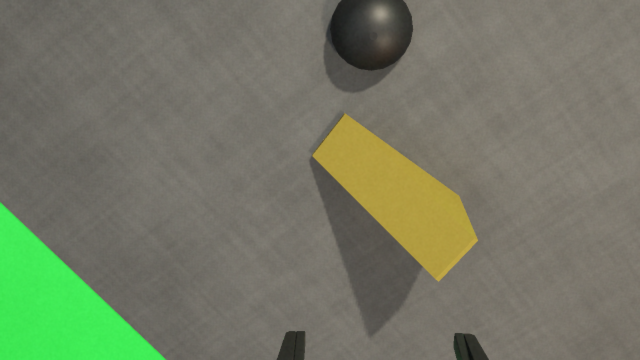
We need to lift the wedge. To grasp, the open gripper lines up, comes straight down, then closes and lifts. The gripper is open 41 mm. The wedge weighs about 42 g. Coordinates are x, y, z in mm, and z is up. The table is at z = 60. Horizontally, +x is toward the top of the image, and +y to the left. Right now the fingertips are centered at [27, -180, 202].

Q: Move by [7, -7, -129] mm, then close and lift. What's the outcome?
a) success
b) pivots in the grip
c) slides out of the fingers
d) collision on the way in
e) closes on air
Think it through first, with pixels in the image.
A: Open fingertips: [334, 152] and [423, 152]
Their height above the table: 13 mm
Way in: clear.
The fingers overlap it by 8 mm from their tips.
They meet a corner or a slope.
That's too steep for friction to hold.
Answer: c

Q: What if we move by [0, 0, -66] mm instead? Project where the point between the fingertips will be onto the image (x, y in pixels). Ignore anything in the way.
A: [368, 228]

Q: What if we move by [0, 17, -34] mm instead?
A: [319, 272]
